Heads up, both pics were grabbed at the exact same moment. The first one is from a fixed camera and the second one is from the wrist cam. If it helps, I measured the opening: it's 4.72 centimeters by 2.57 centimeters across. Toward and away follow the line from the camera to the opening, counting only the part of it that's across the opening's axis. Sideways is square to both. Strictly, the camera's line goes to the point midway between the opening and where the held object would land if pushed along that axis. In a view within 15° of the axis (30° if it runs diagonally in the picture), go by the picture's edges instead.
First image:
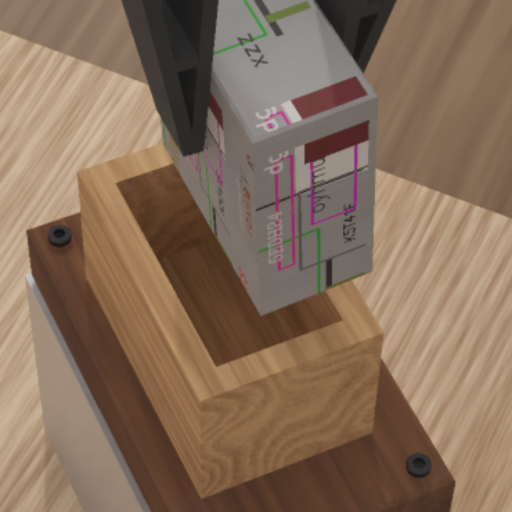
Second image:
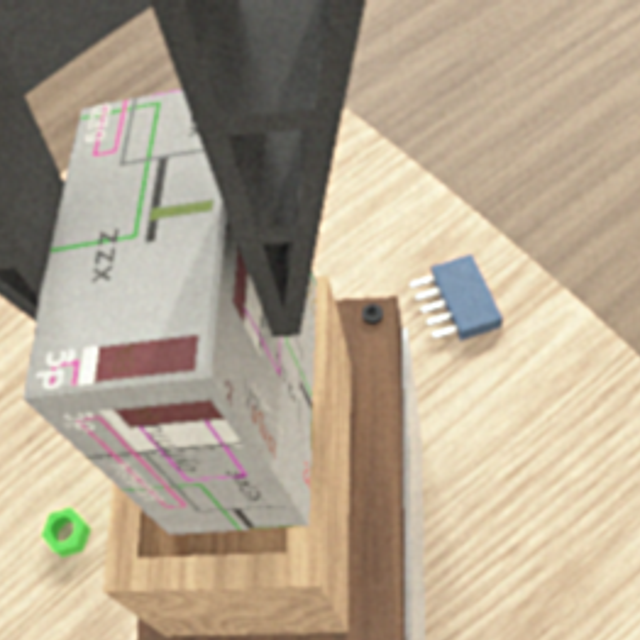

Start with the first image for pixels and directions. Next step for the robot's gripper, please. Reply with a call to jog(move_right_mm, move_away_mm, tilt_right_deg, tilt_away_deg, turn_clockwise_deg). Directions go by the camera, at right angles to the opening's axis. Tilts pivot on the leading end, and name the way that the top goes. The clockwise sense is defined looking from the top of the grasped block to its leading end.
jog(-7.1, -2.1, 3, 1, 0)
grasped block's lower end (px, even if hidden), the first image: (265, 208)
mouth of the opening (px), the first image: (226, 250)
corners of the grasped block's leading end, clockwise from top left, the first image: (167, 148), (268, 110), (368, 272), (262, 314)
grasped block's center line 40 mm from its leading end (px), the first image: (259, 62)
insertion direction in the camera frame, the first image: [-0.03, 0.55, 0.83]
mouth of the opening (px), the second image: (217, 424)
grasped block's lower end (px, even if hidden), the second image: (246, 402)
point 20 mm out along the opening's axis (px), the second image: (185, 369)
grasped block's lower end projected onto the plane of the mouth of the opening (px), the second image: (258, 427)
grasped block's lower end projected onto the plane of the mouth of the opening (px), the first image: (264, 242)
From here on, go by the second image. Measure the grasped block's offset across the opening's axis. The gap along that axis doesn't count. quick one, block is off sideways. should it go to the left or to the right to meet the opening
to the left
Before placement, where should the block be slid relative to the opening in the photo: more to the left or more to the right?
It should be slid more to the left.
